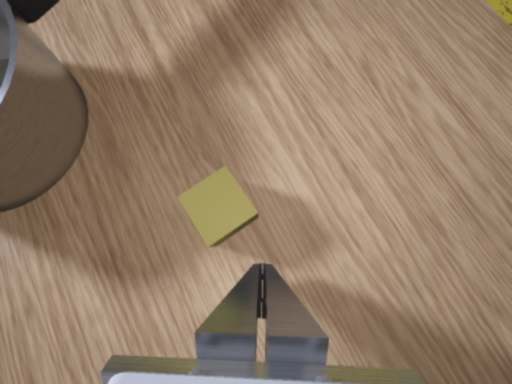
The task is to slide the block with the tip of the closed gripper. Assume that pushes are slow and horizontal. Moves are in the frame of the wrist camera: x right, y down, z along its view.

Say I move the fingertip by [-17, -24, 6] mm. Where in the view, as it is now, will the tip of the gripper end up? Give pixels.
[232, 225]

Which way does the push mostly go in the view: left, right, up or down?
up

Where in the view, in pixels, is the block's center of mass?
[221, 208]

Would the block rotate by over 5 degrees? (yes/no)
no

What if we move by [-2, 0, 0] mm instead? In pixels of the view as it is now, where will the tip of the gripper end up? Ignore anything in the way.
[259, 270]

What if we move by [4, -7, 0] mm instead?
[269, 257]

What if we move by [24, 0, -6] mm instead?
[309, 274]
